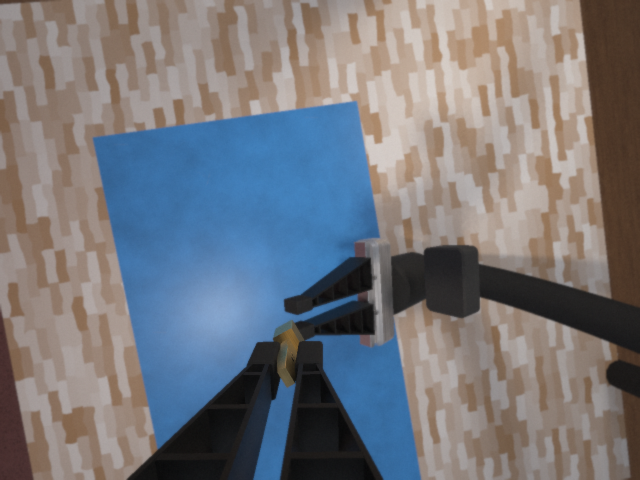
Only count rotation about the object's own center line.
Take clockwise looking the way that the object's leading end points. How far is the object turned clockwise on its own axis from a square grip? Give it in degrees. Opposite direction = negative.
-27.5
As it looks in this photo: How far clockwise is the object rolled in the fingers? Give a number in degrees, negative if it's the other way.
-27.5
